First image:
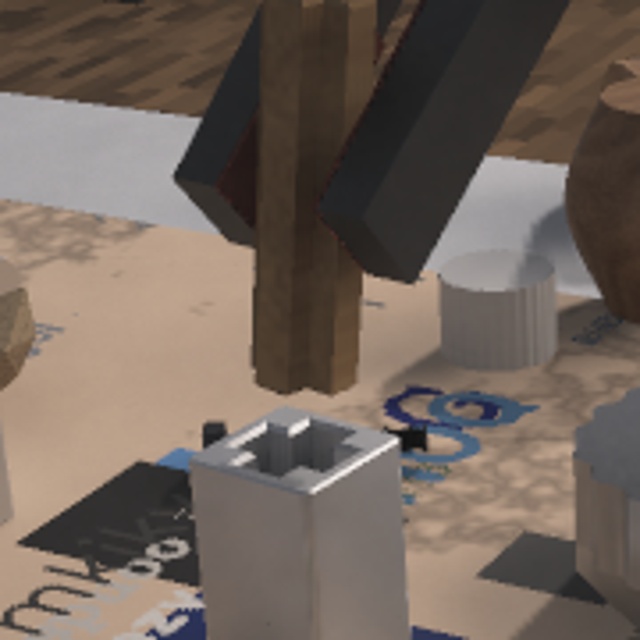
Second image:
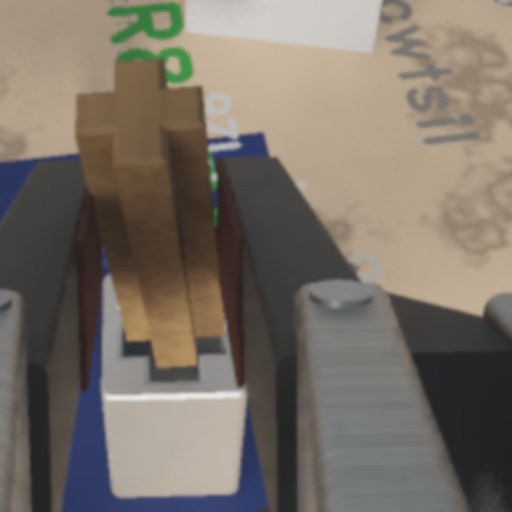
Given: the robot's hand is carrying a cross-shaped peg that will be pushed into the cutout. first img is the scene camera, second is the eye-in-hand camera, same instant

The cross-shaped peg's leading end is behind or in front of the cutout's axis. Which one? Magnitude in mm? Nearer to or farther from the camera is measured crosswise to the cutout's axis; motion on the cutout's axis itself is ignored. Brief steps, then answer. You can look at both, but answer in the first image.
The first image: tip at (303, 379), cutout at (294, 446)
The second image: tip at (175, 321), cutout at (173, 330)
Let g be the gap along the axis, d the offset away from the first image's camera, and s the offset to the right in the first image
s ≈ 1.8 mm
In the first image it looks 8.5 mm out along the axis: 0.91 g + 0.42 d = 8.5
In the second image it looks 1.2 mm out along the axis: 0.49 g - 0.65 d - 0.58 s = 1.2
Solving: g = 8.1 mm, d = 2.7 mm
Answer: behind, 2.7 mm

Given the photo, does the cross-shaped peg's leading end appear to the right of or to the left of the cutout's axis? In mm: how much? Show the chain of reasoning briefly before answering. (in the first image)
Tip at (303, 379), cutout at (294, 446)
Gap along the axis ≈ 8.2 mm
Pushed straight in, it lands at (308, 437)
Its miss has a component of 14.4 px to the right
Scale that way ≈ 7.8 px/mm
Offset = 14.4 / 7.8 = 1.8 mm
Answer: right, 1.8 mm

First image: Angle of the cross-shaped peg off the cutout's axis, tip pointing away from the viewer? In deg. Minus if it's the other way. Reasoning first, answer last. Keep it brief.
Tip at (303, 379)
30 mm back along its center line: (313, 152)
If it were straight, that would be at (286, 153)
The difference has a component of 0.6 px away from the viewer
At about 2.56 px/mm, that's 0.6 / 2.56 = 0.2 mm
Its rear end leans asin(0.2 / 30) = 0° that way
Answer: 0

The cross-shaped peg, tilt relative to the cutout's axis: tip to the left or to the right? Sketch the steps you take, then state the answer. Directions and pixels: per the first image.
Tip at (303, 379)
30 mm back along its center line: (313, 152)
If it were straight, that would be at (286, 153)
The difference has a component of 26.8 px to the right
At about 8.24 px/mm, that's 26.8 / 8.24 = 3.3 mm
Its rear end leans asin(3.3 / 30) = 6° that way, so its tip points to the left
Answer: left

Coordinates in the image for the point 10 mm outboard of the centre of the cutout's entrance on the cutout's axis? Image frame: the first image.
(288, 375)

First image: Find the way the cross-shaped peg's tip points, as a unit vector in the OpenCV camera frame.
[-0.10, 0.89, 0.45]

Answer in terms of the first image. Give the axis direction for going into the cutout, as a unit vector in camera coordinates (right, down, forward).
[0.01, 0.88, 0.48]

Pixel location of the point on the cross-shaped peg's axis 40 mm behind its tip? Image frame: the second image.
(148, 160)

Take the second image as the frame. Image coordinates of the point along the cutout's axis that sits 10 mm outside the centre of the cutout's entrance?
(173, 293)

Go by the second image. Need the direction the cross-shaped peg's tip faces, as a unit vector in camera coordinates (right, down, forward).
[0.07, 0.63, 0.78]

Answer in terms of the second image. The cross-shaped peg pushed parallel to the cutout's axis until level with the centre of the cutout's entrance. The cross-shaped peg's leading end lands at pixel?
(175, 351)
